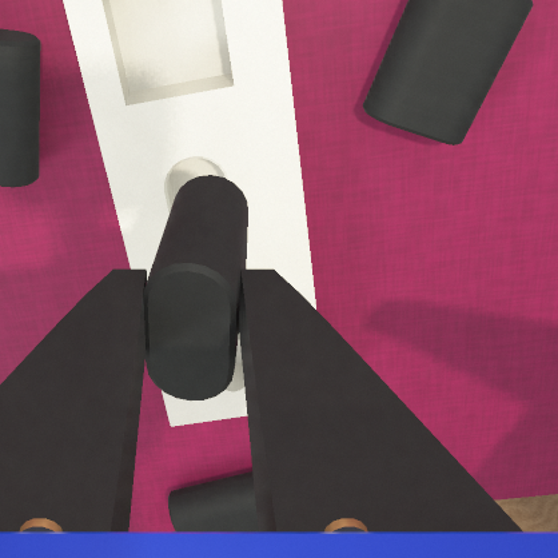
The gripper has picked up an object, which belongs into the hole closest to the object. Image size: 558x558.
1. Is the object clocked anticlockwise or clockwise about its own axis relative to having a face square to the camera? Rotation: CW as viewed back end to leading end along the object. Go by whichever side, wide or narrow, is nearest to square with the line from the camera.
Anticlockwise

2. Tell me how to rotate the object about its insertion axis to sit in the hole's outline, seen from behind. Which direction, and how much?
Counterclockwise, 10 degrees

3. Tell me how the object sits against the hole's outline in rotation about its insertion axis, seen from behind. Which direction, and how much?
Clockwise, 10 degrees

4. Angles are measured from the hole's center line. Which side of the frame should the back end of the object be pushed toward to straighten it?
Right

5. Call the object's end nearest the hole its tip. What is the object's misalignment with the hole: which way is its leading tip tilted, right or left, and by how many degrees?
Right, 7 degrees

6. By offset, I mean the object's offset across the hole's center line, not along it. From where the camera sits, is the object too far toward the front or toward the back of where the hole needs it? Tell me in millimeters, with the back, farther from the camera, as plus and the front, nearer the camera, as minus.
-15.7 mm

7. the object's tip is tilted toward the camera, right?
yes

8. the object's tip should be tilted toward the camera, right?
no
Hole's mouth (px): (201, 210)
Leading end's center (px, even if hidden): (210, 236)
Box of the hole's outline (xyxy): [167, 159, 234, 257]
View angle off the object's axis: 28°
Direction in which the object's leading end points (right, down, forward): [0.12, -0.53, 0.84]
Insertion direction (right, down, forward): [0.00, -0.50, 0.86]
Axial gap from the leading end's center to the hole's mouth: 54.0 mm
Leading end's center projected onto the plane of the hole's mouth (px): (207, 165)
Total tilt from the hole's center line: 7°
